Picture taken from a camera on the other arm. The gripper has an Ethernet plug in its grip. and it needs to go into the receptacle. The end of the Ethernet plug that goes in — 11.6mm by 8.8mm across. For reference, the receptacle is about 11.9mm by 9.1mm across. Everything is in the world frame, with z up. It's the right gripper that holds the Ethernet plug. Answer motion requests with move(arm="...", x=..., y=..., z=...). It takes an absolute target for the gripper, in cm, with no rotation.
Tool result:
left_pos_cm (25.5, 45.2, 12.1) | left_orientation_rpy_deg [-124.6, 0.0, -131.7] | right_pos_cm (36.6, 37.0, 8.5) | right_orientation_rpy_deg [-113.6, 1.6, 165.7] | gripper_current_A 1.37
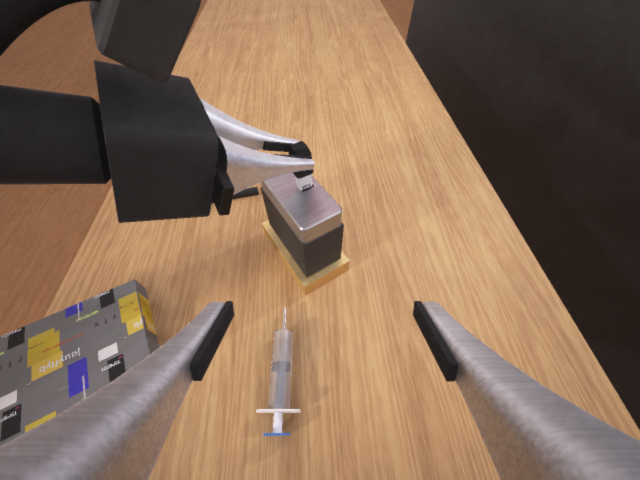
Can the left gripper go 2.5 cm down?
move(arm="left", x=25.5, y=45.2, z=9.6)

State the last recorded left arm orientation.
[-124.6, 0.0, -131.7]

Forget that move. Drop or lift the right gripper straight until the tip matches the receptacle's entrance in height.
move(arm="right", x=36.6, y=37.0, z=8.3)
